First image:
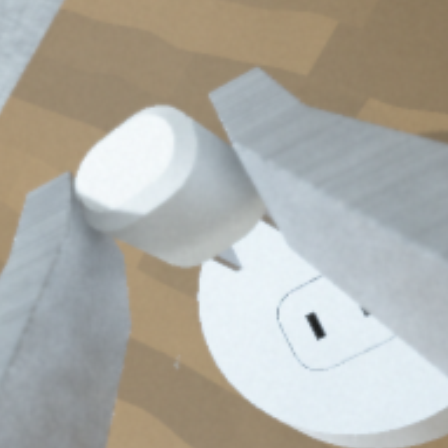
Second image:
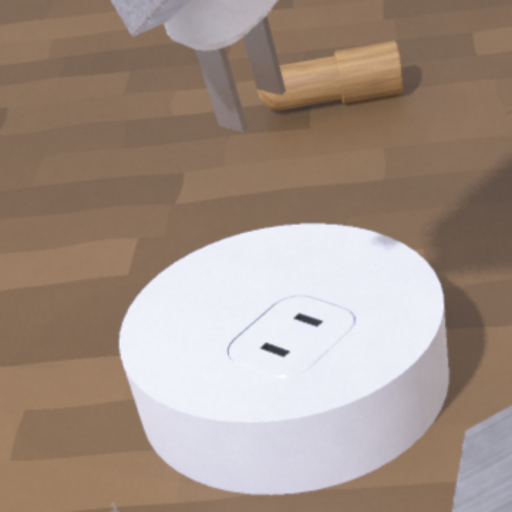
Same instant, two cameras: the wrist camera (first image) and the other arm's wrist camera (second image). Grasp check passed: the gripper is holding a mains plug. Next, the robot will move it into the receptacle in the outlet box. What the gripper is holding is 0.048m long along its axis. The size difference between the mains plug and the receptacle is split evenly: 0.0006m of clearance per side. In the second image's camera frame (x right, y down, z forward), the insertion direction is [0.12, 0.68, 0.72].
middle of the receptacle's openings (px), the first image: (339, 314)
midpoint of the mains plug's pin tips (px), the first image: (261, 241)
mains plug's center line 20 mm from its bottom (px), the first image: (210, 213)
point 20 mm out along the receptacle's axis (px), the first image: (314, 290)
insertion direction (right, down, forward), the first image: [0.58, 0.33, 0.74]
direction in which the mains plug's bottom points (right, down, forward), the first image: [0.67, 0.26, 0.69]
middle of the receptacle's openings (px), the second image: (291, 334)
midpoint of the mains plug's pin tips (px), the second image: (253, 109)
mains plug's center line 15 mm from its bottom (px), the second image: (233, 39)
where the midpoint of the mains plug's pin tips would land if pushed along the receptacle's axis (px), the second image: (295, 335)
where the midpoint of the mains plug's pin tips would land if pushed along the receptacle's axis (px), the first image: (341, 317)
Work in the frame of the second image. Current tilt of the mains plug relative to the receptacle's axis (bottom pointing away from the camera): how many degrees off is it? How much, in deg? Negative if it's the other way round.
6
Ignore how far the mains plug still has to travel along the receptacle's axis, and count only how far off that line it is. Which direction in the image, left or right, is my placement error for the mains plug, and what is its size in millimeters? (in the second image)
Right, 0.7 mm
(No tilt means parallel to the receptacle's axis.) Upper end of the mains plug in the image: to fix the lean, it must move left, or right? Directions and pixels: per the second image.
right
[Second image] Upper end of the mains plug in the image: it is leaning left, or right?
left
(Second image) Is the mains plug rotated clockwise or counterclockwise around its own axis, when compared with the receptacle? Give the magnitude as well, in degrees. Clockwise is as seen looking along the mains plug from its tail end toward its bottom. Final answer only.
0°
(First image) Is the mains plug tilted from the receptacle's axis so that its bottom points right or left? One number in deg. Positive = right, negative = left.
7
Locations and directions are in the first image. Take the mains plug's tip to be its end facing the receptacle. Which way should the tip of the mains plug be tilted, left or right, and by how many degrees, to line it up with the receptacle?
Left, 7 degrees
